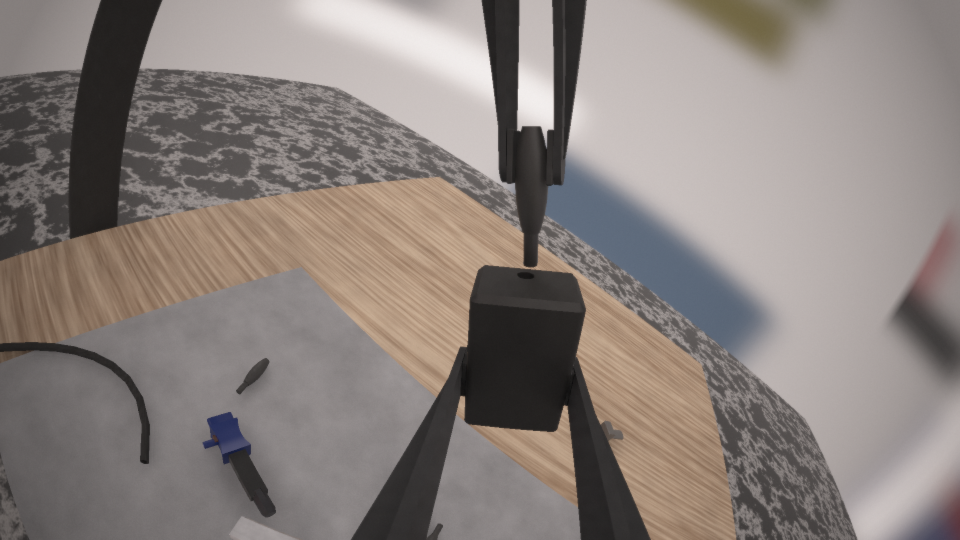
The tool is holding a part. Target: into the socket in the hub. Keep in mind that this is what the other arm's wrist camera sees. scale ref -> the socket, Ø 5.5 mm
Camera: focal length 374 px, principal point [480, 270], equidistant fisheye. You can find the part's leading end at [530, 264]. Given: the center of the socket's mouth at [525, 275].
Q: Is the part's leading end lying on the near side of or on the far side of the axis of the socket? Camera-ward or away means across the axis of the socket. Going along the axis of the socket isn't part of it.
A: Far side
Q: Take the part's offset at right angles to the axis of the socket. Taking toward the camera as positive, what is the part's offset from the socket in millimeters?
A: -3.8 mm
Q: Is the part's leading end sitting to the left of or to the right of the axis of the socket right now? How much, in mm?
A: 1.1 mm right
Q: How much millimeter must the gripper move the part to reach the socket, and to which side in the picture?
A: 1.1 mm to the left
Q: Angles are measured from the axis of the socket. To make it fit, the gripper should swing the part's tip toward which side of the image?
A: Left
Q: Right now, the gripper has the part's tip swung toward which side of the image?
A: Right
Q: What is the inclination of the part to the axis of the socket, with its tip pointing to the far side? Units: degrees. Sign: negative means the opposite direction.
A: 1
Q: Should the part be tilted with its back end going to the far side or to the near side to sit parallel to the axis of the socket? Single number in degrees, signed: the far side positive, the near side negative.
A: 1
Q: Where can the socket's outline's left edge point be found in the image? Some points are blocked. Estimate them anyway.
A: [517, 274]
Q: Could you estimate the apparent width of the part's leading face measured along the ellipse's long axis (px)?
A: 14
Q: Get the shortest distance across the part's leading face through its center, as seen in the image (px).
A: 6
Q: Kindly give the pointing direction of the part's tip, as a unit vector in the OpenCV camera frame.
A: [0.03, 0.92, 0.40]
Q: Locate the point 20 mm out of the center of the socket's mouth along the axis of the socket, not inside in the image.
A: [532, 215]
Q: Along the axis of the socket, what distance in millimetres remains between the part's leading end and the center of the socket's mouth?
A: 2.3 mm
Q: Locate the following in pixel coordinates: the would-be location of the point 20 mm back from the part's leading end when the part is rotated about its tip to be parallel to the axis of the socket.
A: [536, 205]
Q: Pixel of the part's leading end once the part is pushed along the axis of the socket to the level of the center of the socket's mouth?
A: [529, 271]
